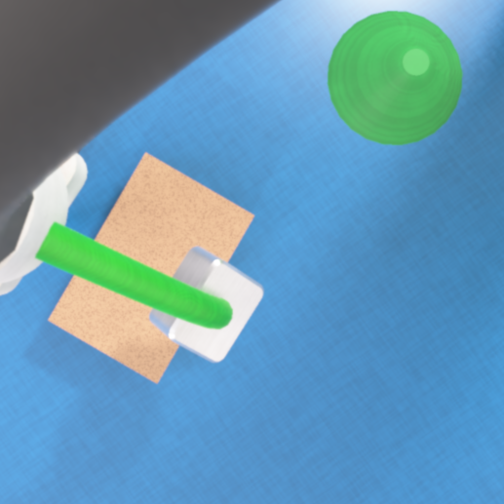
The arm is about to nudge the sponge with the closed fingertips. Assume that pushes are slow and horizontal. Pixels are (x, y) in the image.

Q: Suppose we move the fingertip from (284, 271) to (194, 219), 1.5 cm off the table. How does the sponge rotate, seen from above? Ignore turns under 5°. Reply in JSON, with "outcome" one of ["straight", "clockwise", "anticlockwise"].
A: {"outcome": "anticlockwise"}
